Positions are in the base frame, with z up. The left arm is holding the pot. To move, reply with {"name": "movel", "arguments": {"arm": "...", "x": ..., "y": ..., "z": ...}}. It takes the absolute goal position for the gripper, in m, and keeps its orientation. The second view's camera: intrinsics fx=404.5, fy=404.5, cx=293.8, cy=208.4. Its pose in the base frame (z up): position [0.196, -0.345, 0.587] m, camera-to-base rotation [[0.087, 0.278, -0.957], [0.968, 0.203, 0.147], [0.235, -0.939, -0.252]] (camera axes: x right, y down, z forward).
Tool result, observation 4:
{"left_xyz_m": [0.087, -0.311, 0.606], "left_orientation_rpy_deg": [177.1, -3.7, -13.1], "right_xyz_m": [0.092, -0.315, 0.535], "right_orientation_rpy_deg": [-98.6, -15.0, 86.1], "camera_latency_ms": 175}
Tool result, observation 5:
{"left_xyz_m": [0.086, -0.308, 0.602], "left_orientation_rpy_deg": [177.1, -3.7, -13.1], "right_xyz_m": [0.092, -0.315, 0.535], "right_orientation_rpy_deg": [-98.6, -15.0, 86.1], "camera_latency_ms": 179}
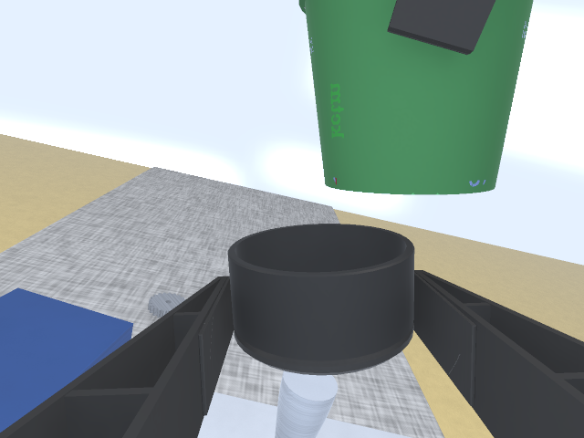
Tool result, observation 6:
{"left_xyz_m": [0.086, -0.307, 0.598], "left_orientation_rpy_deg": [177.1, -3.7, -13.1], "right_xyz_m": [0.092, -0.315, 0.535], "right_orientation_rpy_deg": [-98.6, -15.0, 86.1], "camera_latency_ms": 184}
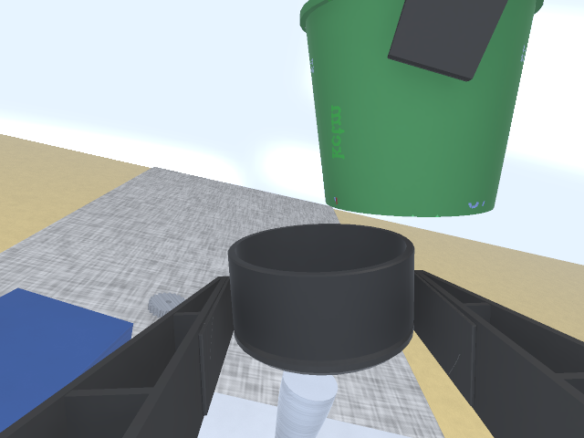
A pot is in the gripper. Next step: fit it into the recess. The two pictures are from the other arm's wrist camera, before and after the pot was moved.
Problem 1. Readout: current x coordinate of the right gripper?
0.092
